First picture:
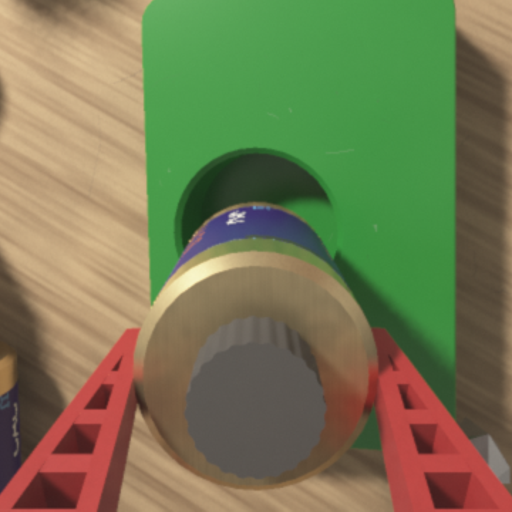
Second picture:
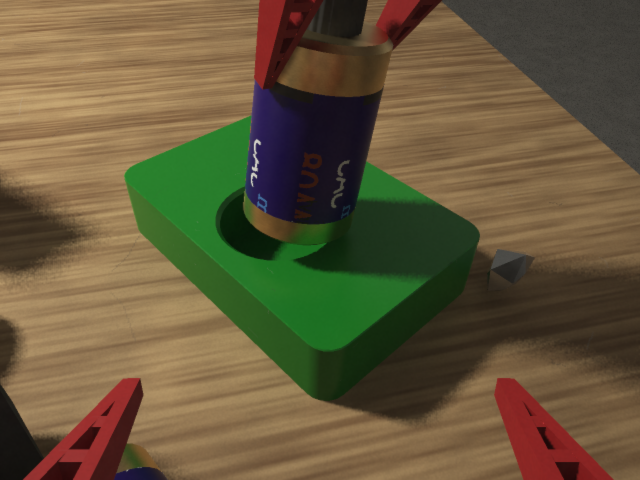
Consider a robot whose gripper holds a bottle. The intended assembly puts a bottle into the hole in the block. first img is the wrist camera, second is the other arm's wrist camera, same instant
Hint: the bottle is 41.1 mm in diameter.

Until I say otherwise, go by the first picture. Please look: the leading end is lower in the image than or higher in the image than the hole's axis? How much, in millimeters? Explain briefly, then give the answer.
Leading end at (256, 275), hole at (256, 233)
Gap along the axis ≈ 6.6 mm
Pushed straight in, it lands at (260, 269)
Its miss has a component of 35.9 px toward the bottom of the picture
Scale that way ≈ 3.44 px/mm
Offset = 35.9 / 3.44 = 10.4 mm
So: 10.4 mm lower
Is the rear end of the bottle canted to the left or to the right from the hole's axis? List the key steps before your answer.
Leading end at (256, 275)
50 mm back along its center line: (255, 336)
If it were straight, that would be at (210, 334)
The difference has a component of 44.7 px to the right
At about 4.98 px/mm, that's 44.7 / 4.98 = 9.0 mm
Its rear end leans asin(9.0 / 50) = 10° that way, so its leading end points to the left
So: Right
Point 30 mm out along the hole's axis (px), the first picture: (233, 254)
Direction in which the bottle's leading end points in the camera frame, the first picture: [0.00, -0.07, 1.00]
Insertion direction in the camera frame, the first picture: [0.18, -0.07, 0.98]
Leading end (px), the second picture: (297, 215)
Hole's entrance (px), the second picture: (278, 216)
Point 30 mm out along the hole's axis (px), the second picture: (276, 152)
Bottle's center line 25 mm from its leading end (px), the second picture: (307, 156)
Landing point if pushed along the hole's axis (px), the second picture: (297, 228)
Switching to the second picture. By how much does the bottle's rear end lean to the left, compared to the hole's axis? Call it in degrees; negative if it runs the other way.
-8
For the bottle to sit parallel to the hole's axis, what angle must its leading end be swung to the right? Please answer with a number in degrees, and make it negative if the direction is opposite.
8
